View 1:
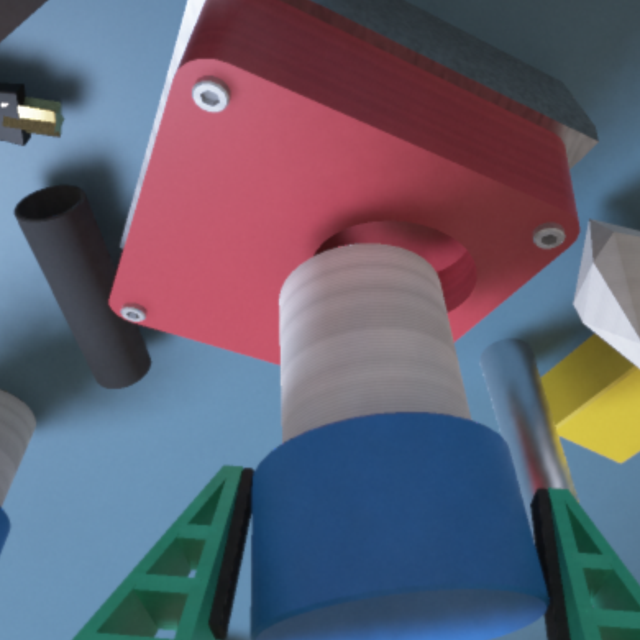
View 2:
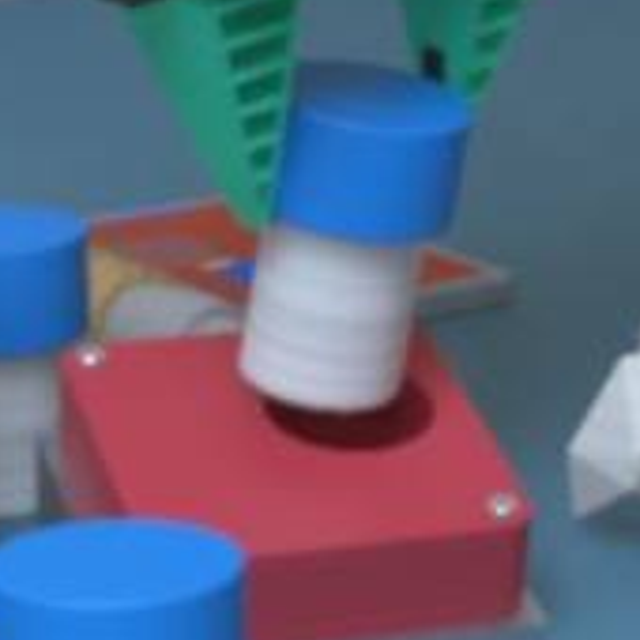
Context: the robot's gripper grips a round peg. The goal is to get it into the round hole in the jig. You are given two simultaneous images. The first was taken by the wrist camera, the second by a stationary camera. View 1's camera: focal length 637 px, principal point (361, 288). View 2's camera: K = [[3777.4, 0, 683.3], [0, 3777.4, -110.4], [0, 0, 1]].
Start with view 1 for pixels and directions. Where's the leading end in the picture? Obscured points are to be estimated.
(359, 293)

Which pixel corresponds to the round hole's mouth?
(392, 277)

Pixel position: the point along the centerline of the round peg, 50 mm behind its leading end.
(396, 587)

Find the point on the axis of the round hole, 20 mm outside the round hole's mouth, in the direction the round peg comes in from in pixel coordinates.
(388, 369)

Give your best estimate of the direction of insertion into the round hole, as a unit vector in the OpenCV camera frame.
[0.07, -0.80, 0.60]

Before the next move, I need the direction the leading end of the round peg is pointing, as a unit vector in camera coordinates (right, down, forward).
[-0.10, -0.77, 0.63]

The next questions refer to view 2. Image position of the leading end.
(318, 381)

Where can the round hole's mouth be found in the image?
(349, 406)

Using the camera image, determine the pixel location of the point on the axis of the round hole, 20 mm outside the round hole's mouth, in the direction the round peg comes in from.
(357, 310)

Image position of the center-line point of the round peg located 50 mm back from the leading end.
(364, 122)

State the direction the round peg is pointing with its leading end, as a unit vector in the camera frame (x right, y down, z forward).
[-0.19, 0.95, 0.24]

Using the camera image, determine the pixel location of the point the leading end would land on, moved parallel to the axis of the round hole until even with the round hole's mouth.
(315, 410)

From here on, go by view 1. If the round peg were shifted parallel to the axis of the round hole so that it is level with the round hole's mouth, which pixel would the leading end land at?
(362, 267)

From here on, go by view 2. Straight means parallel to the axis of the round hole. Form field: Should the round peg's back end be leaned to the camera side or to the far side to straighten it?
The back end should be leaned 9° to the camera side.

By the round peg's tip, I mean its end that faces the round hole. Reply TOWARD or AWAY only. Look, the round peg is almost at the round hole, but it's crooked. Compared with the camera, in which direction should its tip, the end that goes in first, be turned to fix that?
AWAY

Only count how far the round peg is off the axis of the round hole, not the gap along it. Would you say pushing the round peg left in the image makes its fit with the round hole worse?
Yes

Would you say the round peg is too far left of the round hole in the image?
Yes

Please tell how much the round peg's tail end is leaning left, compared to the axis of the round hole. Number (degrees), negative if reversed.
-5

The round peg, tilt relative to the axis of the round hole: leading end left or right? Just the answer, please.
left

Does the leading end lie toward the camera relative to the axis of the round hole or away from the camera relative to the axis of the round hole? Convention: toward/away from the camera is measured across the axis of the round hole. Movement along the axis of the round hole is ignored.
toward

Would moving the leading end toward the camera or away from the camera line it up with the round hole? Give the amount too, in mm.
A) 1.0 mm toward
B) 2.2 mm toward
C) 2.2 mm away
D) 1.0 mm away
C
